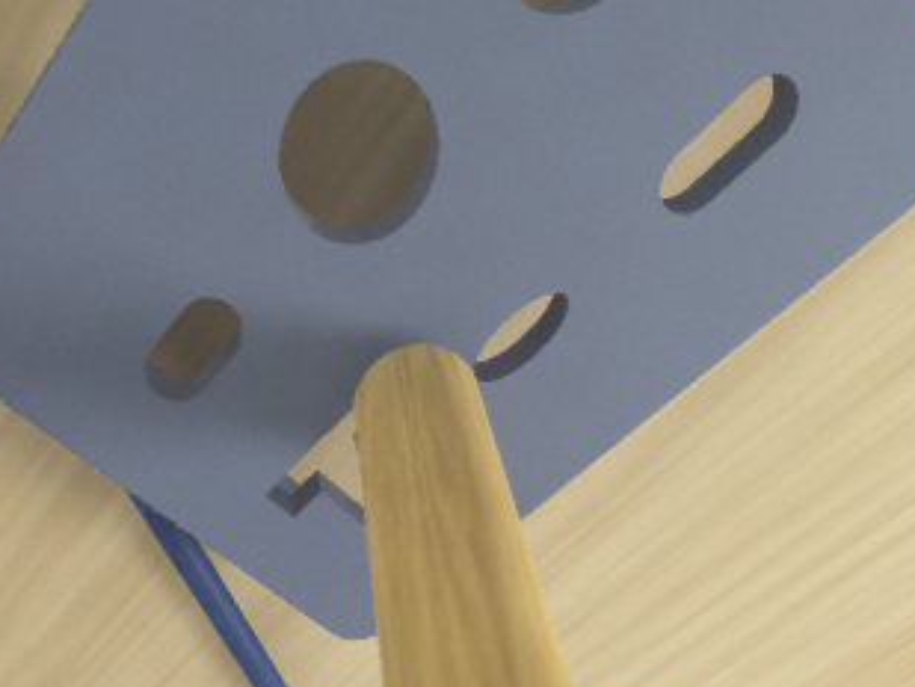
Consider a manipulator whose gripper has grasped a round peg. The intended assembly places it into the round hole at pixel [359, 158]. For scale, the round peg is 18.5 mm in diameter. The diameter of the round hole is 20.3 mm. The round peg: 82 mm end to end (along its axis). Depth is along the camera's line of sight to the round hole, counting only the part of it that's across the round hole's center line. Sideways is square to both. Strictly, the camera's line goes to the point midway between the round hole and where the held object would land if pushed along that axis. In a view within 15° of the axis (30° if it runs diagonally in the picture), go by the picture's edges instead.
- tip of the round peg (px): (415, 404)
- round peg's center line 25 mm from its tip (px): (434, 497)
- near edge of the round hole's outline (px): (325, 71)
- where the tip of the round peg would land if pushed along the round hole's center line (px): (413, 398)
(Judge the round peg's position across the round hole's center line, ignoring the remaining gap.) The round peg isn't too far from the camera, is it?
Yes, it is.
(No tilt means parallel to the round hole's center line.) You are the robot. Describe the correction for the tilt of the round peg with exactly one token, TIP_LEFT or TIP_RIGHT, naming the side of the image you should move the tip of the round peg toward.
TIP_LEFT
